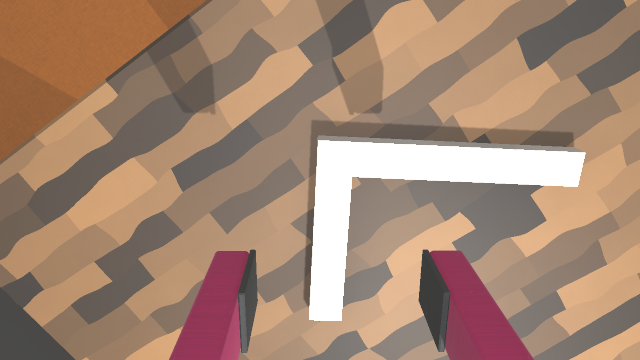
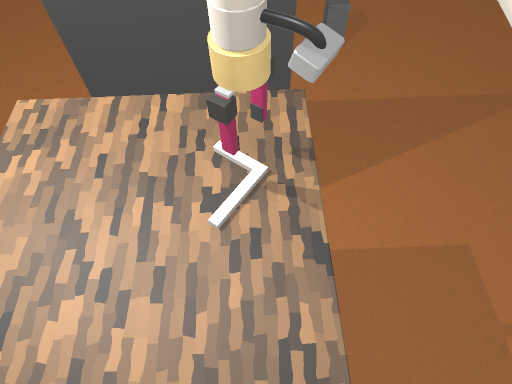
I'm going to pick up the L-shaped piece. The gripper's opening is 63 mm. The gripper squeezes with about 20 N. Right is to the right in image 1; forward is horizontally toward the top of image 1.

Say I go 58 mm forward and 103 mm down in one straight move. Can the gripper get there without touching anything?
No
